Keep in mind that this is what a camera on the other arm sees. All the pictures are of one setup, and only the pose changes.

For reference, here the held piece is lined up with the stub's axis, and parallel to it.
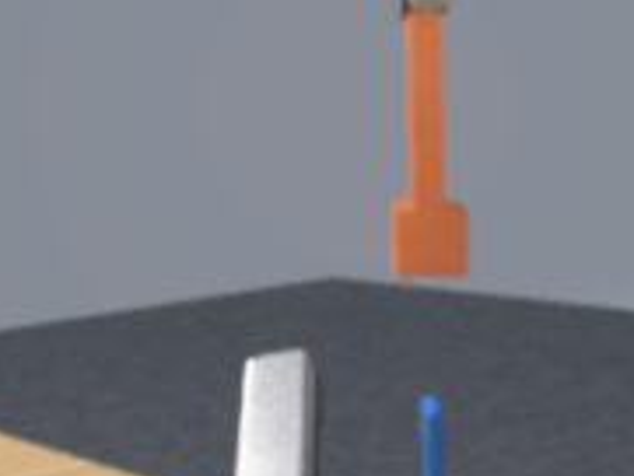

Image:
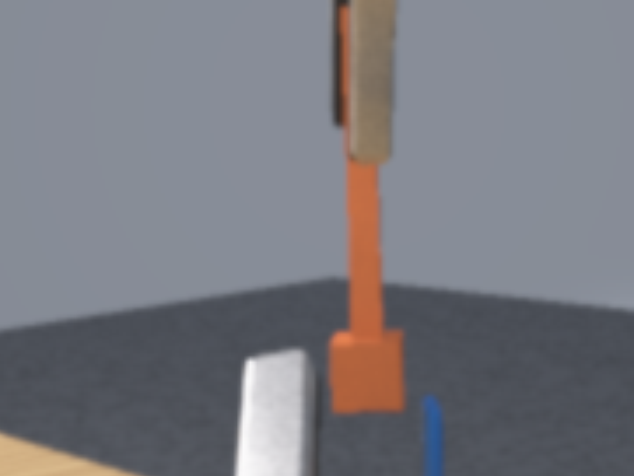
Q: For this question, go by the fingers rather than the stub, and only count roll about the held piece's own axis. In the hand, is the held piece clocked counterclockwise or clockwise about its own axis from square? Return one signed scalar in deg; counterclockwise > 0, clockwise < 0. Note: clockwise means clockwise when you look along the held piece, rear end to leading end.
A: -10
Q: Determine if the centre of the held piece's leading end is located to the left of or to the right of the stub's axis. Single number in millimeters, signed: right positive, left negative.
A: -10.4
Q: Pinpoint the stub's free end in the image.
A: (431, 402)
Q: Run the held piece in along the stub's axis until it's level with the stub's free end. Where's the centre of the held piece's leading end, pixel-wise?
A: (369, 408)

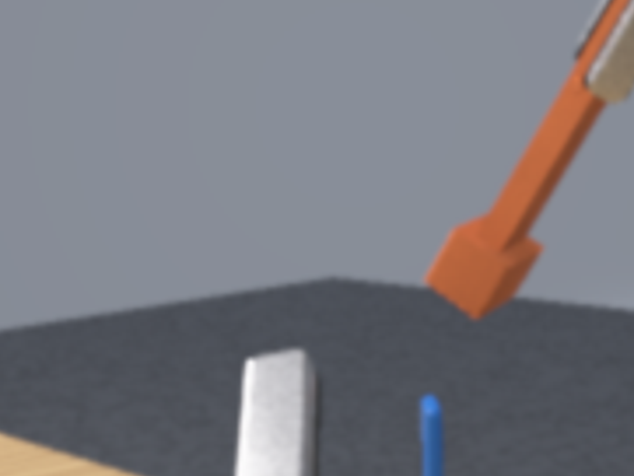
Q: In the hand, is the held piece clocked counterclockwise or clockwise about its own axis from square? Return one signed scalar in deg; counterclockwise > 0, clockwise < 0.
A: -24
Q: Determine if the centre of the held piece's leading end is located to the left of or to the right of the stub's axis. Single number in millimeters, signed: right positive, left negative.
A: 7.0
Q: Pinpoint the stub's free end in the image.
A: (431, 402)
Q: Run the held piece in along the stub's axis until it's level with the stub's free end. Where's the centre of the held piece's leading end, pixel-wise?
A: (472, 394)

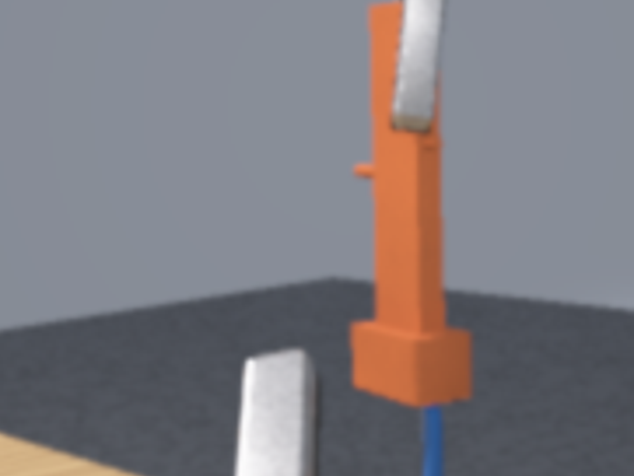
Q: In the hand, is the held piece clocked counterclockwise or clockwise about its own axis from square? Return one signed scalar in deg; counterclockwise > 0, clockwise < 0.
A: 30
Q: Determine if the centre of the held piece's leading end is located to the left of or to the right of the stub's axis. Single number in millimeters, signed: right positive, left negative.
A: -3.4
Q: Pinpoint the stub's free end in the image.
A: (431, 402)
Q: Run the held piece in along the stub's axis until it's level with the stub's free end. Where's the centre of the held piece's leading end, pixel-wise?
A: (411, 403)

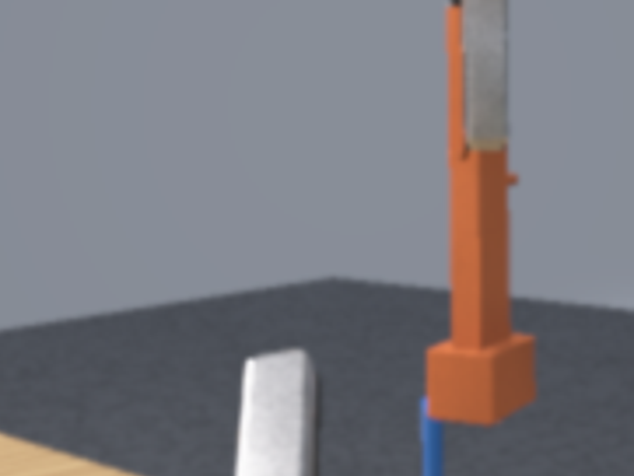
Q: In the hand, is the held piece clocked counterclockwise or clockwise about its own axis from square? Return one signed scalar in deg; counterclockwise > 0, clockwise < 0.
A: -30
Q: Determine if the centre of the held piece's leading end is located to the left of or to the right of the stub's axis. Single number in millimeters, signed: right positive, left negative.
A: 8.5
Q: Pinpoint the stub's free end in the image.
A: (431, 402)
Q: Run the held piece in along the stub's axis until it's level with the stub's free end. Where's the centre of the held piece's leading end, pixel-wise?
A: (483, 410)

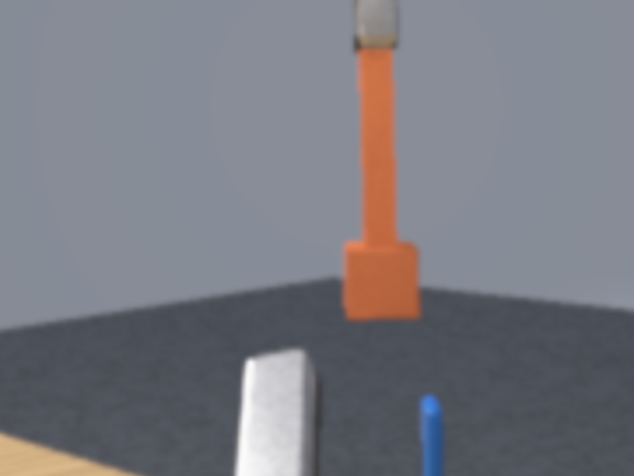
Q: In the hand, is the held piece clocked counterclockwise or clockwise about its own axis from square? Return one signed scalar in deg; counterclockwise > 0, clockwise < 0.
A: 0
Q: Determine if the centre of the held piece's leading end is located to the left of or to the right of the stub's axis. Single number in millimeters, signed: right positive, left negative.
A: -8.1
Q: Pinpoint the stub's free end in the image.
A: (431, 402)
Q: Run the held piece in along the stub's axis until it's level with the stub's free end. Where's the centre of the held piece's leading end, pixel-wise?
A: (383, 413)

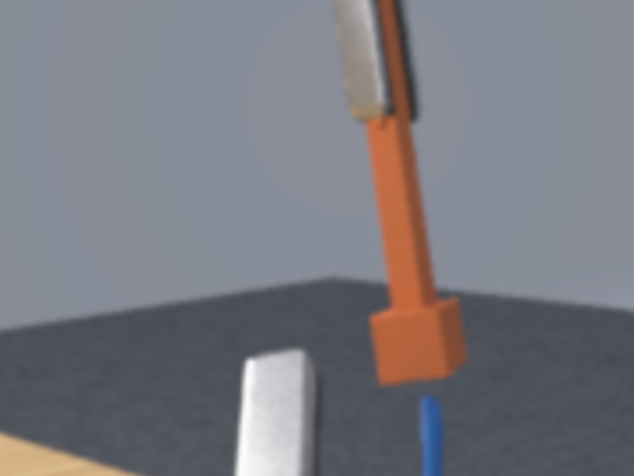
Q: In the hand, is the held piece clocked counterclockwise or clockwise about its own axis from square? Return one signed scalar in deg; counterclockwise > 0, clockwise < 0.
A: 3
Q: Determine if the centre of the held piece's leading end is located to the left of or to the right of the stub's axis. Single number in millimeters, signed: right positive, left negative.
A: -0.9
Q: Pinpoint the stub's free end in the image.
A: (431, 402)
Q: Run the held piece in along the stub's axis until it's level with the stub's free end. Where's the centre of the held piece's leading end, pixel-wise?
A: (426, 405)

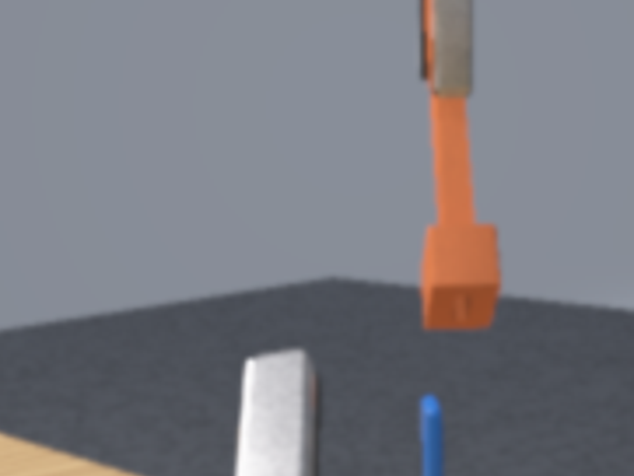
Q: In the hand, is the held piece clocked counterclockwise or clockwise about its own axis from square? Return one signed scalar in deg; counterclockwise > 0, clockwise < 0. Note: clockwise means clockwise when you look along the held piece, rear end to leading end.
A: 0
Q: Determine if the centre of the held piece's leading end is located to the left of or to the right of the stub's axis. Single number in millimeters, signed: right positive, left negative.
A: 5.4
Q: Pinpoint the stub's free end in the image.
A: (431, 402)
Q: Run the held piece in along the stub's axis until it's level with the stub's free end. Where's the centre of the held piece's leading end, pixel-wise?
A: (463, 404)
